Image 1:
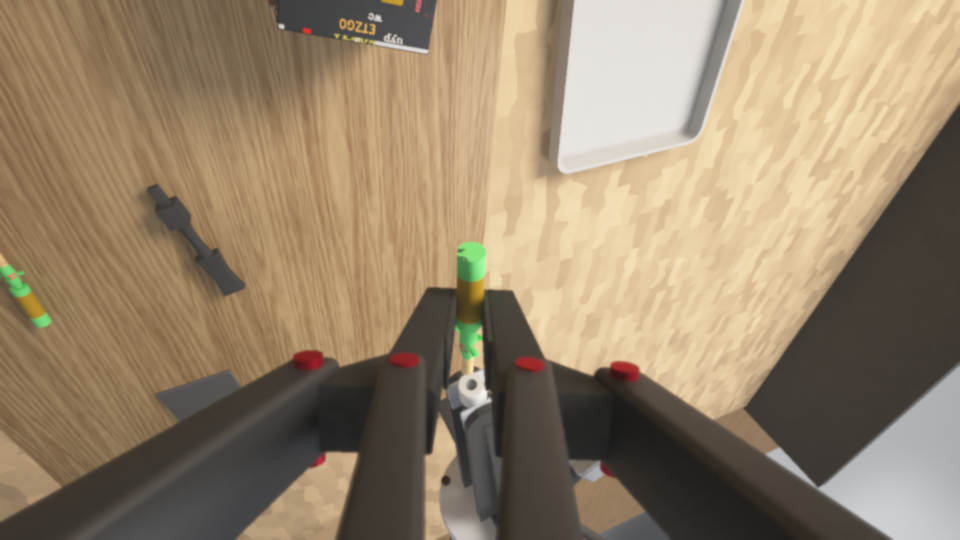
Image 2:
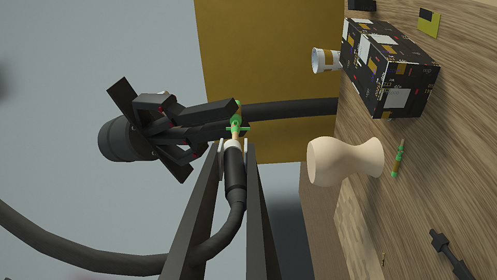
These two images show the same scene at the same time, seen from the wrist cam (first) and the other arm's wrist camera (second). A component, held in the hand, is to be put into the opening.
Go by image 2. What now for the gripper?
Swing the component's rear end 5° to the left and 8° further from the camera, pivoting on its tip. Shift the component 2.0 mm to the left. Then push it straight in.
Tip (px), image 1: (466, 371)
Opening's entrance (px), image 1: (471, 384)
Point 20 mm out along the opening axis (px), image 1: (467, 355)
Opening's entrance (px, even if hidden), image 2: (232, 147)
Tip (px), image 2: (235, 142)
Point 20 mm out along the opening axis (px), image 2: (230, 133)
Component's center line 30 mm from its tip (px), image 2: (235, 117)
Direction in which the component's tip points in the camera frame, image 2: [0.03, 0.53, -0.85]
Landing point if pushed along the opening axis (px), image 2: (235, 147)
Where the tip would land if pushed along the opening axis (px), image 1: (468, 379)
